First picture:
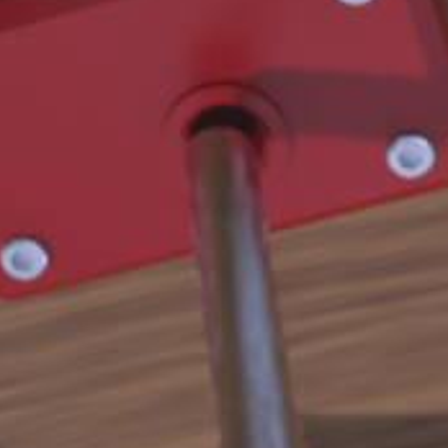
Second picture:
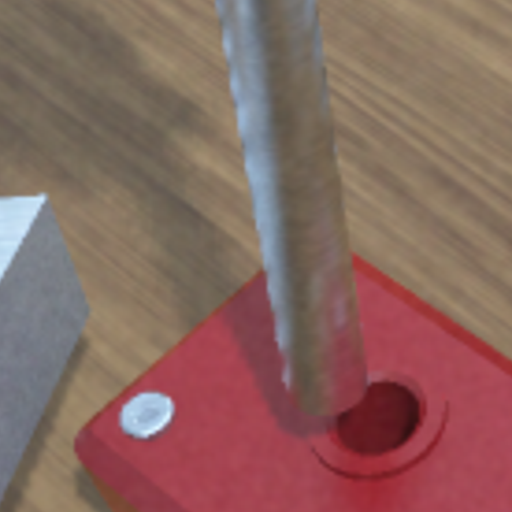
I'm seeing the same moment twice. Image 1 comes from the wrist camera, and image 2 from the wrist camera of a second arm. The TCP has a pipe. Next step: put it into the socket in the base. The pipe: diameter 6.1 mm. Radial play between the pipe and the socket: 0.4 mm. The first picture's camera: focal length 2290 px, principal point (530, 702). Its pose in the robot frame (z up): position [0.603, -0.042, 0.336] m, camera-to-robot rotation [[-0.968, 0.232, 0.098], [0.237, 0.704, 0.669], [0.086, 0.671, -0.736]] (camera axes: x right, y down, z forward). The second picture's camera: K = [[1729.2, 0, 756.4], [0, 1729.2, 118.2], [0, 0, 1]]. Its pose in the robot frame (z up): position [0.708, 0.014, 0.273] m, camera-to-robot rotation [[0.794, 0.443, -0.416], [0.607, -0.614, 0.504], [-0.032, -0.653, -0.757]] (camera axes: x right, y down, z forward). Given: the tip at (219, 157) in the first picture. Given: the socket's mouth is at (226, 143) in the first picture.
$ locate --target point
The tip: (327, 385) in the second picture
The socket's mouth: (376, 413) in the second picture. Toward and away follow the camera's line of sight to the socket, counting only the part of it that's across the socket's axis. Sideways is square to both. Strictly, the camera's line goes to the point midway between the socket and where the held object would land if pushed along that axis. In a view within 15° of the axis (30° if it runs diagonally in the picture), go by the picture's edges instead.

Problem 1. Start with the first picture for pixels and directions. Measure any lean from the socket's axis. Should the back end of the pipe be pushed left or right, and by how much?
Left, 6°
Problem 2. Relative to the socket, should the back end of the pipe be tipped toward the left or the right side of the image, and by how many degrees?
Toward the left side, 6 degrees
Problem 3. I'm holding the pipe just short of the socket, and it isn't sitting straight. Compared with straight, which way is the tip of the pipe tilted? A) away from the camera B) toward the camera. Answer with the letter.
B
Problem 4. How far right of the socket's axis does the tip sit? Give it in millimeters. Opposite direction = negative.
-0.5
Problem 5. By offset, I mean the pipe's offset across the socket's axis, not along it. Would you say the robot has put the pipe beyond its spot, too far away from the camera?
No
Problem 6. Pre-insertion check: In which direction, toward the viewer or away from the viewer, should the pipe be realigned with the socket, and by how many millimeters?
Away from the viewer, 2.7 mm
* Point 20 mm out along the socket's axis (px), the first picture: (223, 265)
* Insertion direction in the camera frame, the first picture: [-0.09, -0.67, 0.74]
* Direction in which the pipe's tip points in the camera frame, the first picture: [-0.17, -0.78, 0.60]
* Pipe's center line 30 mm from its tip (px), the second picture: (278, 73)
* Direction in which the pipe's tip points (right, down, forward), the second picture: [-0.05, 0.77, 0.63]
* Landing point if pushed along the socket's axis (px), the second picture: (347, 434)
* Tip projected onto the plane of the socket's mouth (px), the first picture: (221, 115)
